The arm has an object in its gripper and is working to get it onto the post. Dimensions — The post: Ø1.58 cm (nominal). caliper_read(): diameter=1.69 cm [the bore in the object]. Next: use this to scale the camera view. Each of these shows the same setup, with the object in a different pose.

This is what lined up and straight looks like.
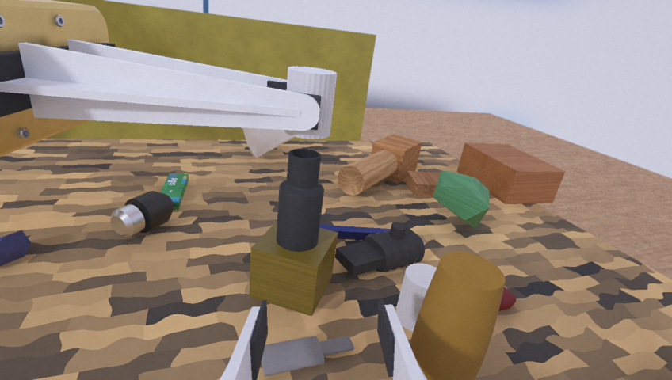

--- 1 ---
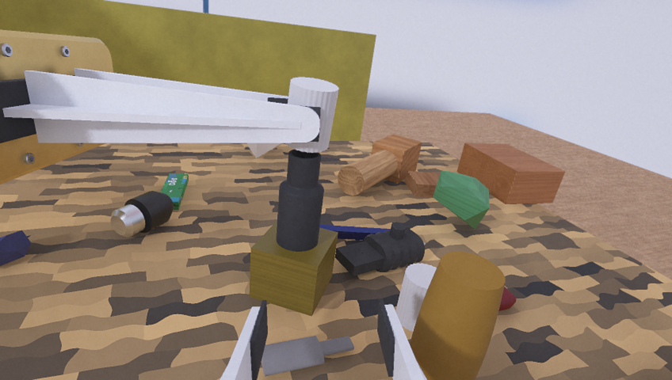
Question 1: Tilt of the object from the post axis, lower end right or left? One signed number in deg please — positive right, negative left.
-3

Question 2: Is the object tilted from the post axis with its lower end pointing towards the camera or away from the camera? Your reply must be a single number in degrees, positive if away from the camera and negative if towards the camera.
5

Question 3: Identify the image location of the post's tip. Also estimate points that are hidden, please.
[305, 153]

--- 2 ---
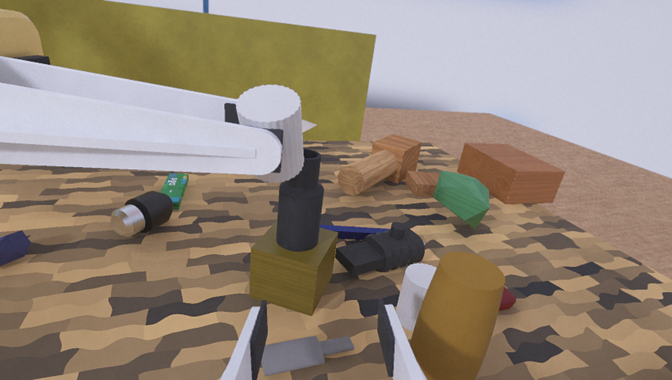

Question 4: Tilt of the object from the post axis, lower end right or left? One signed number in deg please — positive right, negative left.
7

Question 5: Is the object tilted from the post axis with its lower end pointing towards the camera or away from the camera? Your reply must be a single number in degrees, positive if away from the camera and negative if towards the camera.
24

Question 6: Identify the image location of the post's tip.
[305, 153]

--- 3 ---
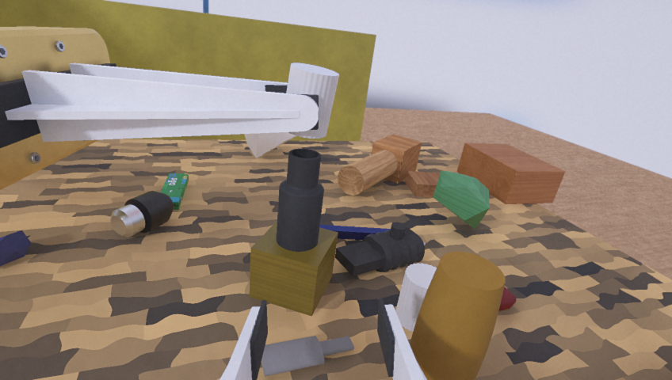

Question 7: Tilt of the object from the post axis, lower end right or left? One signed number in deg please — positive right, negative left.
-5

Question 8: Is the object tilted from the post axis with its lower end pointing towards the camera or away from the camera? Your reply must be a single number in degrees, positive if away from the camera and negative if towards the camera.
2

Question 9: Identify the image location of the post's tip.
[305, 153]

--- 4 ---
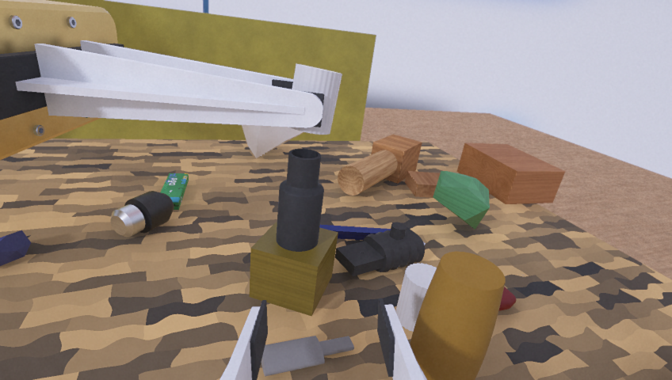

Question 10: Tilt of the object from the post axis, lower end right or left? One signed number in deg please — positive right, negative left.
-5

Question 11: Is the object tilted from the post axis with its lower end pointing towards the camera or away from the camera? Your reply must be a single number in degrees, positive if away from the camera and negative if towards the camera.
-5

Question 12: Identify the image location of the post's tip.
[305, 153]

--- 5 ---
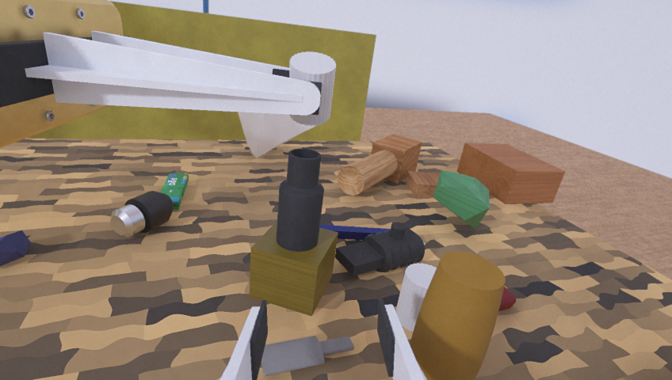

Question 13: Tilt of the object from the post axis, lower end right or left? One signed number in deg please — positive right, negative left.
1

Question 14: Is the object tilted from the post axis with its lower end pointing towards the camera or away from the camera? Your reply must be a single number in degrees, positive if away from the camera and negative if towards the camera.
21

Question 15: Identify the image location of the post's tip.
[305, 153]

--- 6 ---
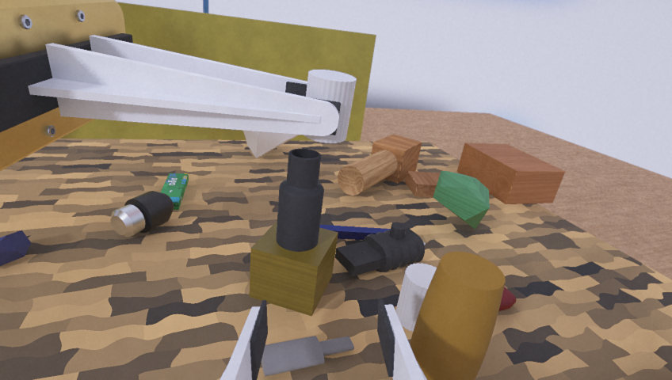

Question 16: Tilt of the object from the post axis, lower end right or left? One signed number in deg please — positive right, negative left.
-2

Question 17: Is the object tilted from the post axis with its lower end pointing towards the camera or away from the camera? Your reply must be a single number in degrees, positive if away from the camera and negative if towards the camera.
4

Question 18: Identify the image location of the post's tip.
[305, 153]

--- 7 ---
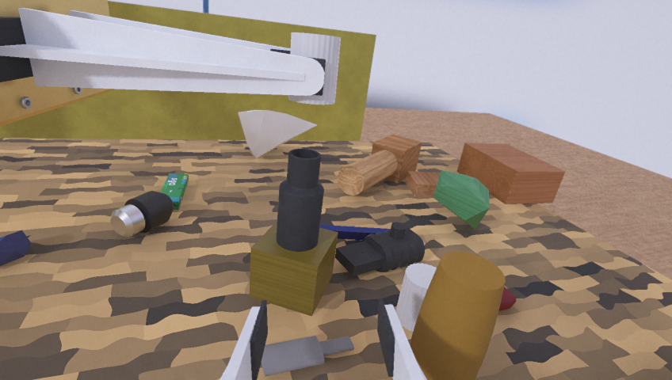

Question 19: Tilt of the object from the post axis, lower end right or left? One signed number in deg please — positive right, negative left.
1

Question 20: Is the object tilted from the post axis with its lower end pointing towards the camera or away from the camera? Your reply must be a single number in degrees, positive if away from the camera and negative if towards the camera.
-4

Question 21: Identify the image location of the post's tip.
[305, 153]
